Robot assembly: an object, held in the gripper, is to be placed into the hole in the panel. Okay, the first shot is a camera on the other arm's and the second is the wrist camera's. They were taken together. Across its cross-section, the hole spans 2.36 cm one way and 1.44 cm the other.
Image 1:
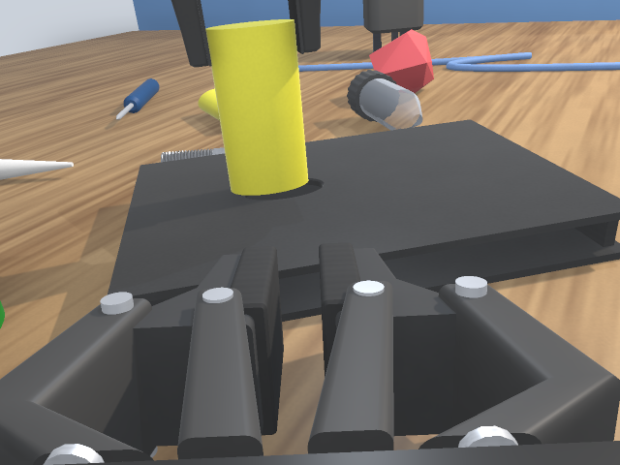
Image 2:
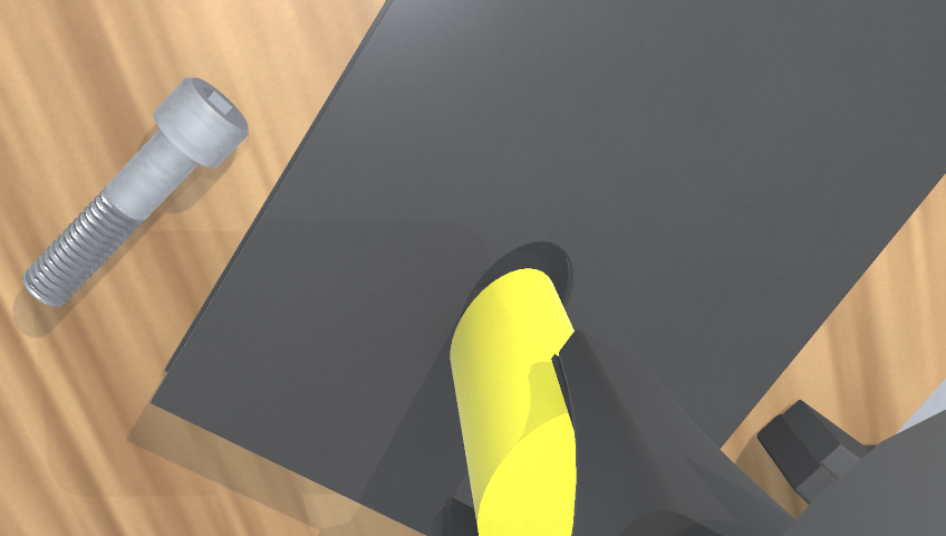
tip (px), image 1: (270, 184)
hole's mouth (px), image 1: (283, 188)
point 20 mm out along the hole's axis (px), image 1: (276, 121)
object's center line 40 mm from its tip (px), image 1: (252, 41)
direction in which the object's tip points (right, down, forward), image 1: [0.08, 0.89, 0.45]
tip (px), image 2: (502, 328)
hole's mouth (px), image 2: (515, 306)
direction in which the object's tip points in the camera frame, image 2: [-0.10, -0.37, 0.93]
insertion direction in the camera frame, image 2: [-0.10, -0.37, 0.93]
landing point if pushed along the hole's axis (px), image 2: (501, 324)
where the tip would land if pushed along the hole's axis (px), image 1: (270, 190)

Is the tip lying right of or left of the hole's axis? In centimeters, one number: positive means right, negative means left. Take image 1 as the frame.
-0.38

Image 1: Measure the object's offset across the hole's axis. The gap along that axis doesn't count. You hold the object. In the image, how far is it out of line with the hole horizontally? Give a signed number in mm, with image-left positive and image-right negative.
+3.8 mm

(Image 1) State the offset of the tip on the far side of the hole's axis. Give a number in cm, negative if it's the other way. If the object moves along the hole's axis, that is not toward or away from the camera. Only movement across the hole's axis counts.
-0.02

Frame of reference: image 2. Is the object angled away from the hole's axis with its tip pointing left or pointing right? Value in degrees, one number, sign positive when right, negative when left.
0.0
